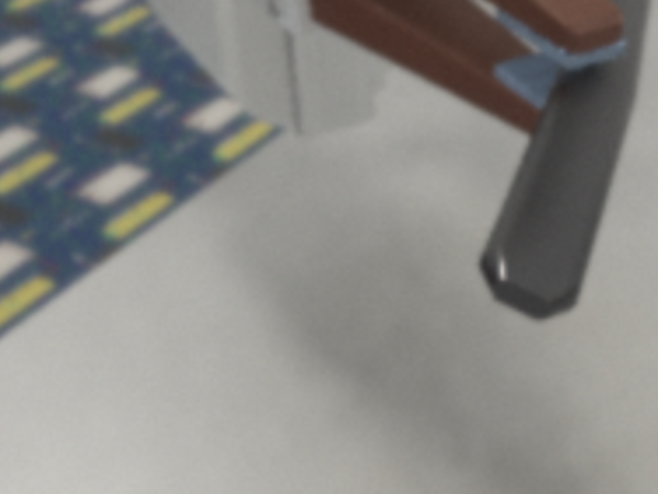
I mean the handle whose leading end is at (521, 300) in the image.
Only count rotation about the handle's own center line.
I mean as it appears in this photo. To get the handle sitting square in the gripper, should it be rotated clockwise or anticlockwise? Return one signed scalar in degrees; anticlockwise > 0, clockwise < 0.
+24.0
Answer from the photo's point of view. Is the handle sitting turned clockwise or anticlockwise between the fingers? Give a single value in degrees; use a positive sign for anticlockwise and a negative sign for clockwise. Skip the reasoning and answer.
-24.0
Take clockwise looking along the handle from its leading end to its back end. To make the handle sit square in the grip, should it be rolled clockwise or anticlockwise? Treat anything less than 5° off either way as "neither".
anticlockwise
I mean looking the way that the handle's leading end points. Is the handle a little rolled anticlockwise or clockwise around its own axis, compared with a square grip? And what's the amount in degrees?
anticlockwise, 24.0°
